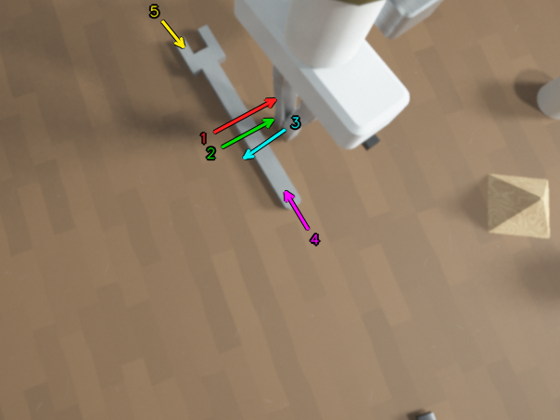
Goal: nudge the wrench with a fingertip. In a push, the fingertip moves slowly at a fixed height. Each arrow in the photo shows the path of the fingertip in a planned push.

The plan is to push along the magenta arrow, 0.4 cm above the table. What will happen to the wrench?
It slides along with almost no turn.
